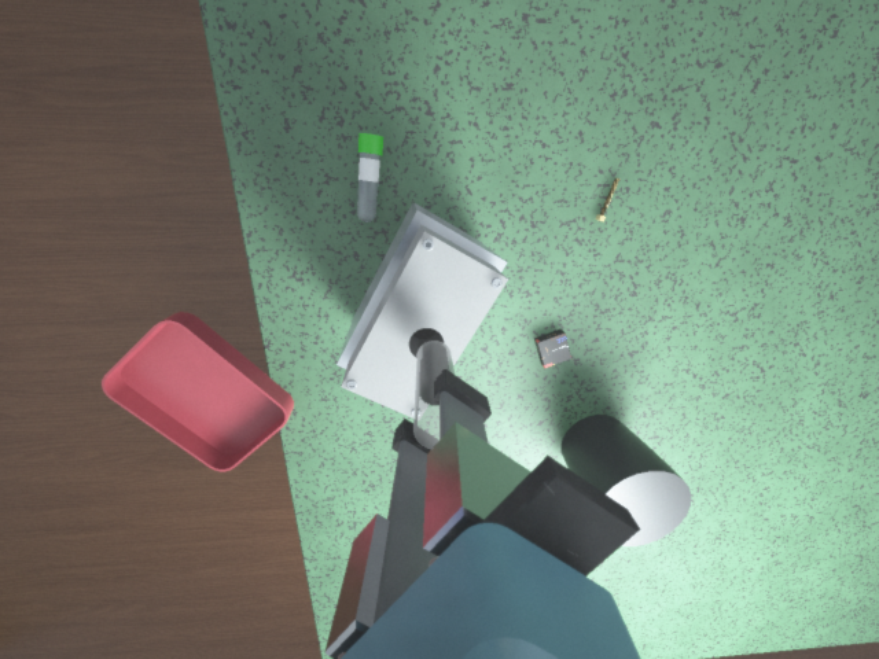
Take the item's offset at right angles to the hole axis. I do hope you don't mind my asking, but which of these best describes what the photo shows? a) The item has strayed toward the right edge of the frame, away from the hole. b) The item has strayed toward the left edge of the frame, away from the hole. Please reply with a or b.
a

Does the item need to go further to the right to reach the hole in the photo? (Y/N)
N

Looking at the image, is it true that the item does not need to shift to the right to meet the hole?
Yes

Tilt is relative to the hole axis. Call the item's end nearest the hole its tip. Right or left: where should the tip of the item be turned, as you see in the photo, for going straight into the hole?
left

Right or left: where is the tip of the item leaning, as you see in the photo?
right

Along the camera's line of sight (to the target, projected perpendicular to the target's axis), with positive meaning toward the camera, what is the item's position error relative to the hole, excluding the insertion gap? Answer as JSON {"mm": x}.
{"mm": -4}

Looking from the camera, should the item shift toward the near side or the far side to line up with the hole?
Near side

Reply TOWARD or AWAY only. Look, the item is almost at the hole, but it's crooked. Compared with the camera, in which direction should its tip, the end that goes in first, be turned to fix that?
TOWARD

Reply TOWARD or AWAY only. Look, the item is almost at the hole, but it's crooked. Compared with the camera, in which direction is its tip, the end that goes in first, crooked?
AWAY
